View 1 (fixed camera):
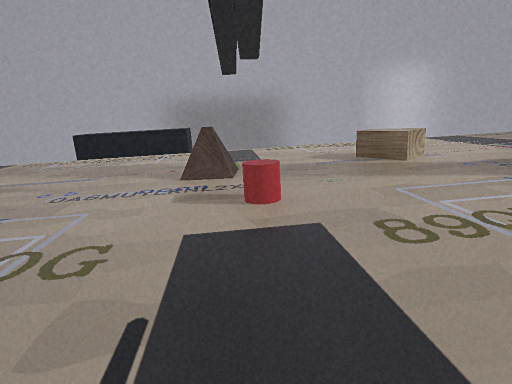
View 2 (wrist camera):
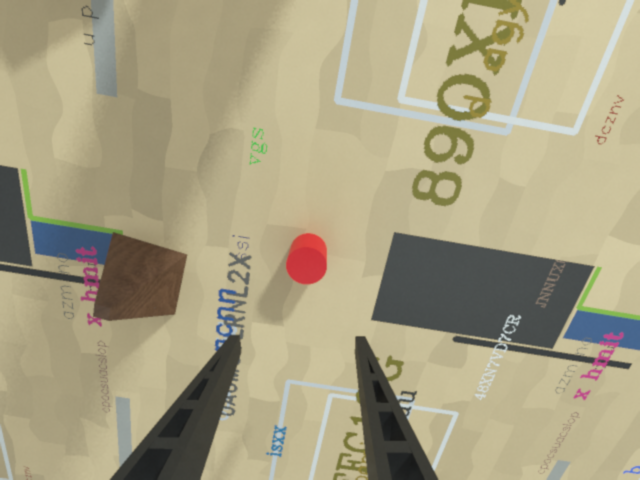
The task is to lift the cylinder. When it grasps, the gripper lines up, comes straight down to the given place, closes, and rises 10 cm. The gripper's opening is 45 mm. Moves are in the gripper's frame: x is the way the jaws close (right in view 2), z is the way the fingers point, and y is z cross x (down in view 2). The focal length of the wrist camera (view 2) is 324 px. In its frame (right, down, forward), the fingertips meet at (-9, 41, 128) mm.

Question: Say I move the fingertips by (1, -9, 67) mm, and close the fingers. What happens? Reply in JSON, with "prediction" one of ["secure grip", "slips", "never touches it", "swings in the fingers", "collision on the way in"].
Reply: {"prediction": "secure grip"}

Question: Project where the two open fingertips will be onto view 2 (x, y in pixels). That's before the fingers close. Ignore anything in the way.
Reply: (270, 255) and (348, 256)

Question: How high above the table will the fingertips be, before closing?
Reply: 7 mm
